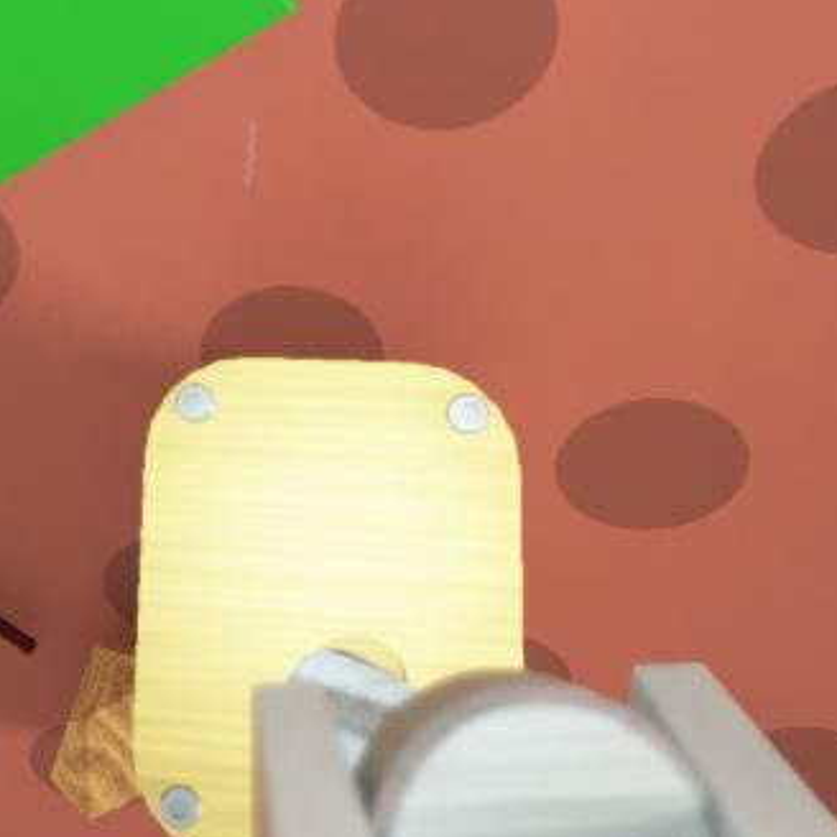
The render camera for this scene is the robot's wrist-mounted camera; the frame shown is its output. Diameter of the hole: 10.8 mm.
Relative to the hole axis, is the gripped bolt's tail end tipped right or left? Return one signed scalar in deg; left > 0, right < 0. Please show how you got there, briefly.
Tip at (334, 700)
30 mm back along its center line: (414, 763)
If it were straight, that would be at (341, 739)
The difference has a component of 71.5 px right
At about 14.02 px/mm, that's 71.5 / 14.02 = 5.1 mm
Its tail end leans asin(5.1 / 30) = 10° that way, so its tip points left
Final answer: -10
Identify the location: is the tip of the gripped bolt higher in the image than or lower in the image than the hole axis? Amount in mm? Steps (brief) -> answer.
Tip at (334, 700), hole at (356, 685)
Gap along the axis ≈ 20.3 mm
Pushed straight in, it lands at (330, 683)
Its miss has a component of 1.5 px up in the image
Scale that way ≈ 9.71 px/mm
Offset = 1.5 / 9.71 = 0.2 mm
Final answer: Higher, 0.2 mm
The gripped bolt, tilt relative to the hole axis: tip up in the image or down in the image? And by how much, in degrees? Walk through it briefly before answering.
Tip at (334, 700)
30 mm back along its center line: (414, 763)
If it were straight, that would be at (341, 739)
The difference has a component of 23.8 px down in the image
At about 14.46 px/mm, that's 23.8 / 14.46 = 1.6 mm
Its tail end leans asin(1.6 / 30) = 3° that way, so its tip points up in the image
Final answer: Up, 3 degrees
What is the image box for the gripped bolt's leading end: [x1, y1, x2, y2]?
[283, 648, 385, 753]
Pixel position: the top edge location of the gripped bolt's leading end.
(332, 648)
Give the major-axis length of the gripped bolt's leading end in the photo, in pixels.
107 px
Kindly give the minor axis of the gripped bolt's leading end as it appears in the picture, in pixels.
100 px
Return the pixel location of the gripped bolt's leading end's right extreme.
(385, 700)
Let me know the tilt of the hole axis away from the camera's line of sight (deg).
5 degrees
